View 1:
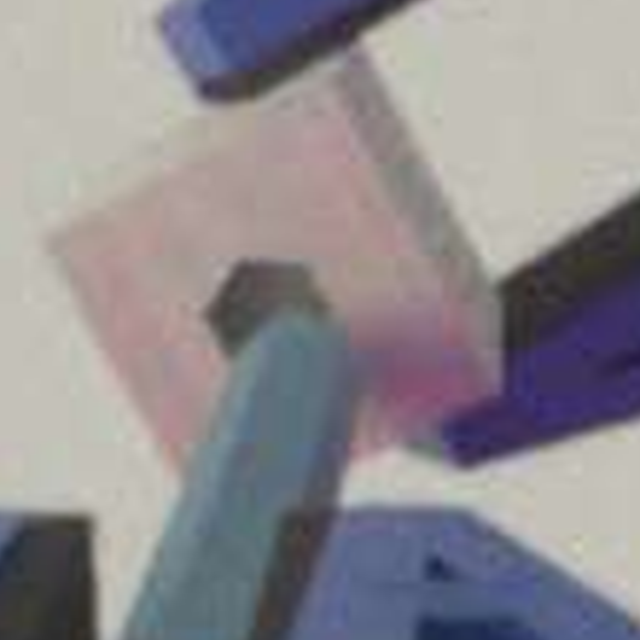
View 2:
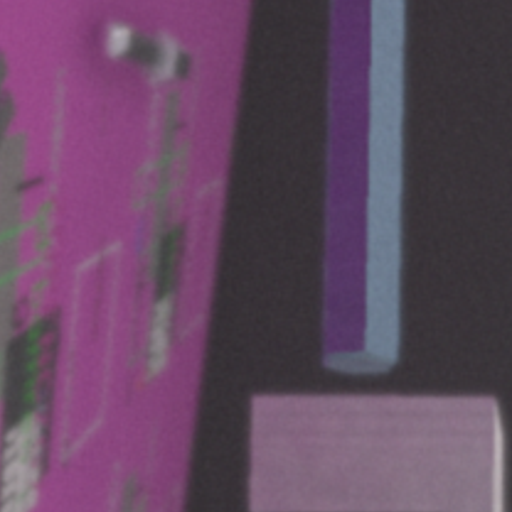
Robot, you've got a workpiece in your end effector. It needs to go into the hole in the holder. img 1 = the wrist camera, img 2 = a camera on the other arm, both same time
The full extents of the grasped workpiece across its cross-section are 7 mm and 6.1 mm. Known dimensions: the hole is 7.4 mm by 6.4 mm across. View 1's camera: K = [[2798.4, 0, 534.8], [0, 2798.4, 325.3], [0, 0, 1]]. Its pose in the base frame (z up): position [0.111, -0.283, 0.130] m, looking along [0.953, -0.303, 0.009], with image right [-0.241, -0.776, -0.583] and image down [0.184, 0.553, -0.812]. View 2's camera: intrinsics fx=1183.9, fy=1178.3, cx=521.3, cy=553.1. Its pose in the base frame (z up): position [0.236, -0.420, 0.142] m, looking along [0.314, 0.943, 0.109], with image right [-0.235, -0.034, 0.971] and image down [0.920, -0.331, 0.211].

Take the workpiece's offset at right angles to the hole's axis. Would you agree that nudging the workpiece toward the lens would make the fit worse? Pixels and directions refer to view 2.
Yes
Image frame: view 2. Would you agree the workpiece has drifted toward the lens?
Yes
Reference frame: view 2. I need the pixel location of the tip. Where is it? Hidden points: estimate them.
(359, 366)
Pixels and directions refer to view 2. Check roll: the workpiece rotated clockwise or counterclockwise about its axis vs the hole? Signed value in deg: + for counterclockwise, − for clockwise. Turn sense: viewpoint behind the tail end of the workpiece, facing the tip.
-12.9
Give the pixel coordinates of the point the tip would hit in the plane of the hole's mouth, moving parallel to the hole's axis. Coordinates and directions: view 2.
(358, 417)
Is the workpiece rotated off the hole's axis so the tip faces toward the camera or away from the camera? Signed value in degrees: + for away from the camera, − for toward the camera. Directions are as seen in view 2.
0.0
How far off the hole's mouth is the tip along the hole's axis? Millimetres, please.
4 mm
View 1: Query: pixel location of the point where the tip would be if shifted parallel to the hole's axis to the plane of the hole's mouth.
(307, 347)
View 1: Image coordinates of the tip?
(301, 366)
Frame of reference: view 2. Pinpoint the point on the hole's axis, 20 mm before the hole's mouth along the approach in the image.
(392, 197)
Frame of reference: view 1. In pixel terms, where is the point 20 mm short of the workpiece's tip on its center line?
(269, 468)
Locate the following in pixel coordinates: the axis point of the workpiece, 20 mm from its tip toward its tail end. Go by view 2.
(363, 144)
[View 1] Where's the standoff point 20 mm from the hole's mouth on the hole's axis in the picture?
(234, 409)
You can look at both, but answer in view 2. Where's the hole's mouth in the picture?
(388, 419)
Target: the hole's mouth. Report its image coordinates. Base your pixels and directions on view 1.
(270, 317)
